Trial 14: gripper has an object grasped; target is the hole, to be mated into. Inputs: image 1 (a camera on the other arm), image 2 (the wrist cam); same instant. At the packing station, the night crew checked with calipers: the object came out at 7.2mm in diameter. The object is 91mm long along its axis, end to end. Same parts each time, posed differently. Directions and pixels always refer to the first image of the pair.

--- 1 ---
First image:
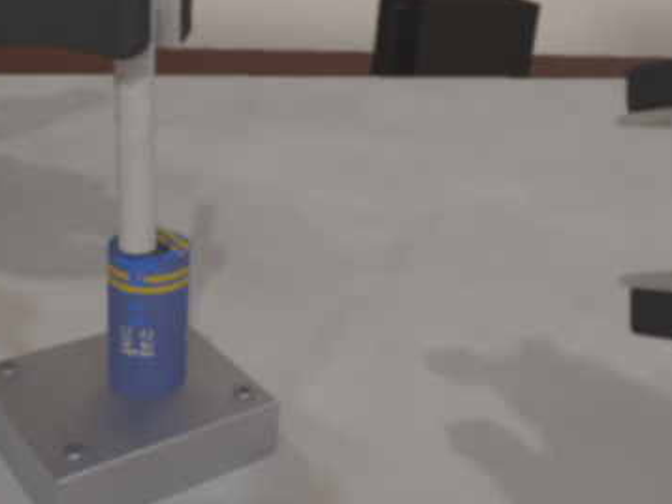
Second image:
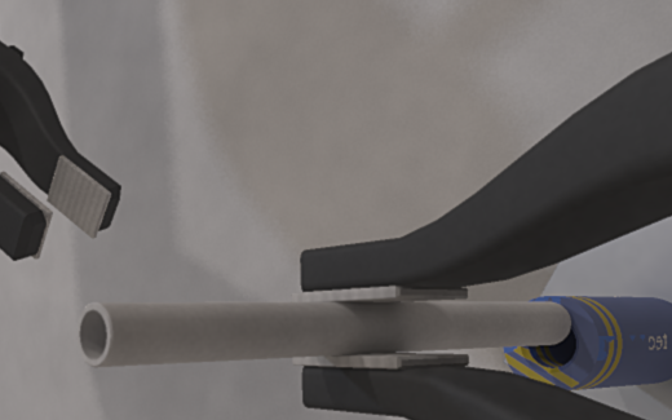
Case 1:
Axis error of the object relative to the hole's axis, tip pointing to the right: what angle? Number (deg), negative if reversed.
2

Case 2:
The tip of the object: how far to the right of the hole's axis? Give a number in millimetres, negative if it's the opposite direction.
-2

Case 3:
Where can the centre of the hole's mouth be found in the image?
(149, 244)

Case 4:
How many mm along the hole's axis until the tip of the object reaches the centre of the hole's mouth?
1 mm

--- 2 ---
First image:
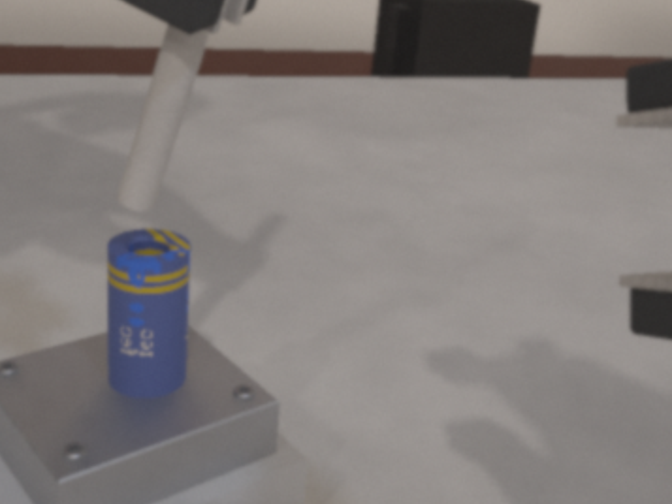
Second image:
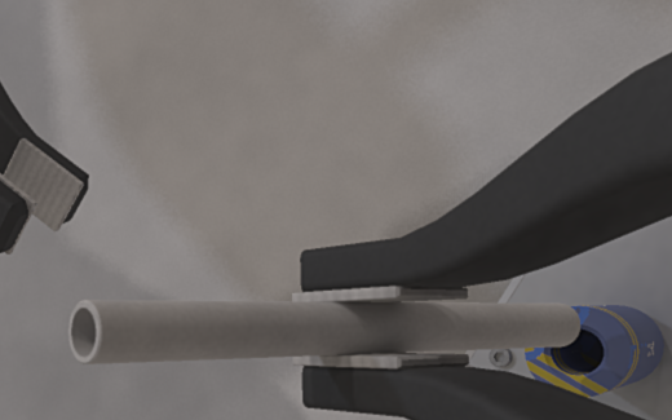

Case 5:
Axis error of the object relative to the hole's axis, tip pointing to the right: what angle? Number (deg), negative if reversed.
-14

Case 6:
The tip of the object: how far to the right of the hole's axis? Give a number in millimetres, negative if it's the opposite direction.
-3

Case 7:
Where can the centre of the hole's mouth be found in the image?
(149, 244)

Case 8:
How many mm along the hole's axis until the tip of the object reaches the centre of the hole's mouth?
11 mm

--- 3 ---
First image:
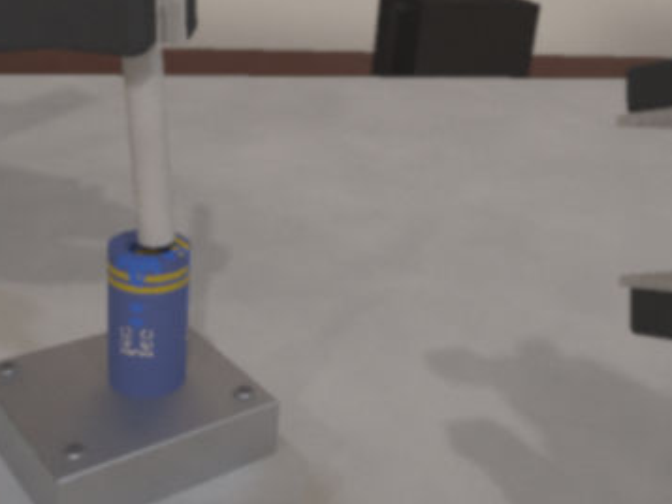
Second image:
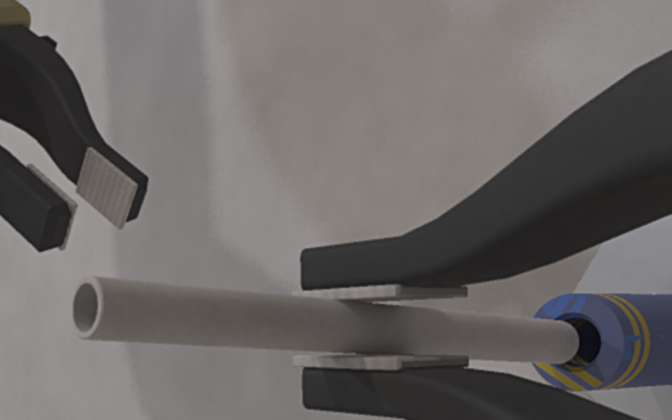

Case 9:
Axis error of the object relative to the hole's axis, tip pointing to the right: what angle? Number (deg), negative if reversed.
5

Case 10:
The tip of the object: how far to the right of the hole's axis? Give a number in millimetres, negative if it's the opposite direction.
1

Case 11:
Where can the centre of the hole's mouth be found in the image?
(149, 244)

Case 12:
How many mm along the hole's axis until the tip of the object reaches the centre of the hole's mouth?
2 mm
